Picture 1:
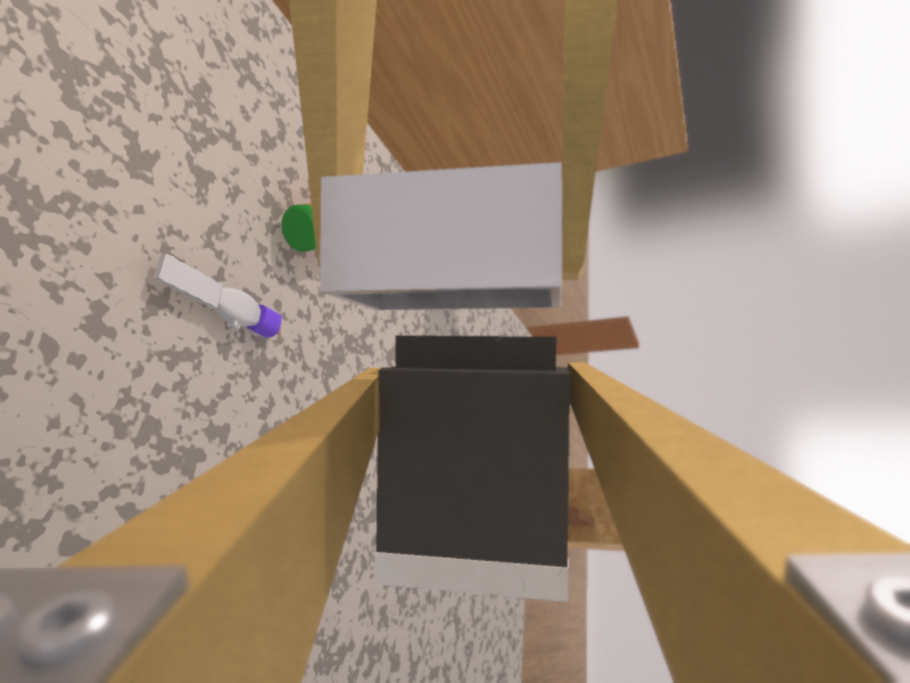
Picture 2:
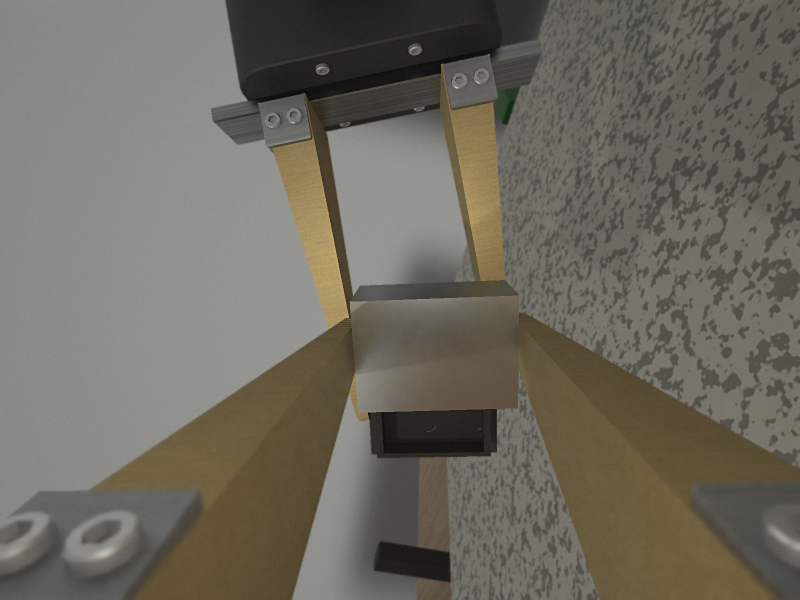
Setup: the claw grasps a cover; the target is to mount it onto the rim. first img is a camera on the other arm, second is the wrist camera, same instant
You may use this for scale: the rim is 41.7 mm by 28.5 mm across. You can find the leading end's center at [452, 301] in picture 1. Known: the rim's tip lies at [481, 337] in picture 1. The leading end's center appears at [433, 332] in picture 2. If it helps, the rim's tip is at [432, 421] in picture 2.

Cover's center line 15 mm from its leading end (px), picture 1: [453, 233]
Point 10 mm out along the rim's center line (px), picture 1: [481, 301]
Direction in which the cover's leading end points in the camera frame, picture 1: [0.00, 1.00, -0.03]
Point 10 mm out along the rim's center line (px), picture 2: [432, 433]
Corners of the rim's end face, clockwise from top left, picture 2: [372, 385], [490, 382], [490, 456], [377, 458]
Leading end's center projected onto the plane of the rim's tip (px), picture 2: [433, 327]
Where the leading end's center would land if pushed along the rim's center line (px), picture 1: [452, 333]
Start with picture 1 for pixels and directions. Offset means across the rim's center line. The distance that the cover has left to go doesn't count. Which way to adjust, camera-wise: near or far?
Far.
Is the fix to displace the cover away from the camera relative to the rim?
Yes
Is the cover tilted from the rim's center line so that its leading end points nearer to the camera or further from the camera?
Nearer
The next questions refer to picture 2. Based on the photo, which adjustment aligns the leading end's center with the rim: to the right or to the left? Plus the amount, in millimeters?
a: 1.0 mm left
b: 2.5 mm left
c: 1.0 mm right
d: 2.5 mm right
a
